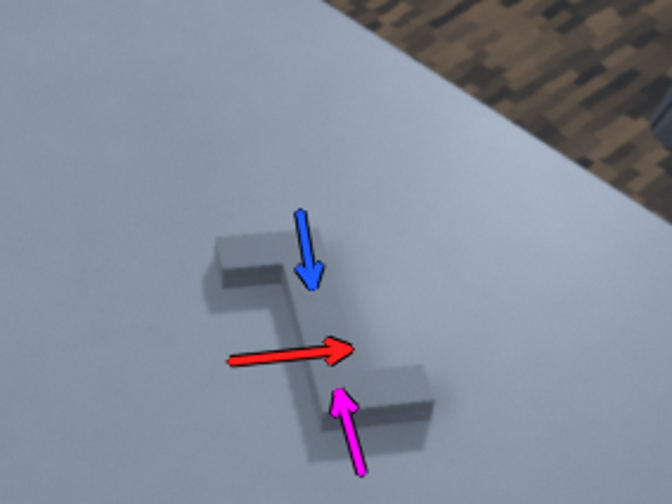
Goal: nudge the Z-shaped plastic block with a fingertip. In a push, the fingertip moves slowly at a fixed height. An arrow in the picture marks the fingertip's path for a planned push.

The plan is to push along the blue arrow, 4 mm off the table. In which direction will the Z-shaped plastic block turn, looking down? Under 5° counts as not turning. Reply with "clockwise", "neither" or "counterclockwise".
neither
